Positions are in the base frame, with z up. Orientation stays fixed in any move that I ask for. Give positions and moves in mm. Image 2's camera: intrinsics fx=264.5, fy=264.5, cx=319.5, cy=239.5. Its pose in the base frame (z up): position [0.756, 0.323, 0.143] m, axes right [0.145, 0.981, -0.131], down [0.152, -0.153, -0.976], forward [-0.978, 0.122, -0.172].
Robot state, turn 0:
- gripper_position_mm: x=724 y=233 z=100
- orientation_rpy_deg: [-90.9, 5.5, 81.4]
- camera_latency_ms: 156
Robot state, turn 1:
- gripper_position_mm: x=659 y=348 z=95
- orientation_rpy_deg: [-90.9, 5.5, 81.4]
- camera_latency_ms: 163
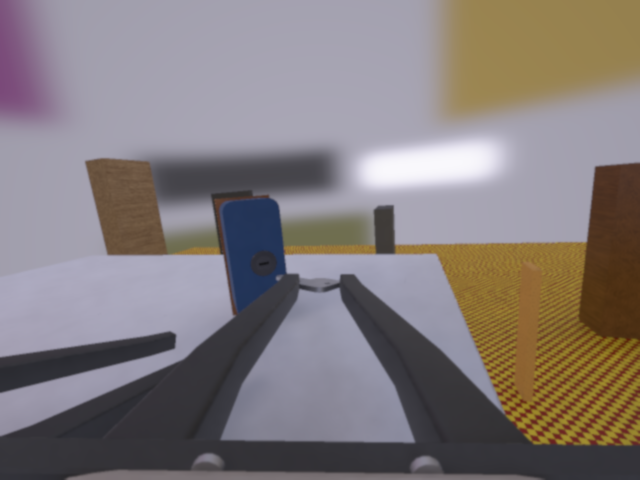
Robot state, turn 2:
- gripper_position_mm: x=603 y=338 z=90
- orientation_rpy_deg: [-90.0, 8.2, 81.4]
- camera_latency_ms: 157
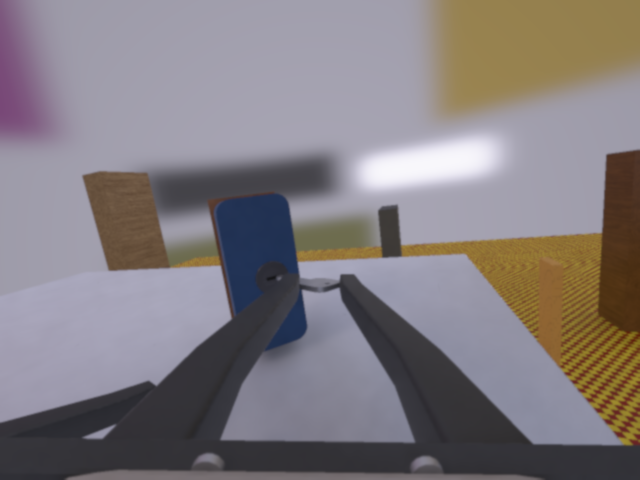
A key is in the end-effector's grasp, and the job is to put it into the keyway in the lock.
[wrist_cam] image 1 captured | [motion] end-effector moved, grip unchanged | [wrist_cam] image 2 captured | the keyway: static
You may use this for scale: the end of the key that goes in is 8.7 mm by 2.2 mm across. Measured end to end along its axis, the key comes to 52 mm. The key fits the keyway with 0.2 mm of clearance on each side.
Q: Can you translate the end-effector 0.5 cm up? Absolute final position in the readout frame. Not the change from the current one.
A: x=603 y=338 z=95

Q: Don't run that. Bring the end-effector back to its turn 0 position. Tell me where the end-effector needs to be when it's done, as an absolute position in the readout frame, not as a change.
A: x=724 y=233 z=100
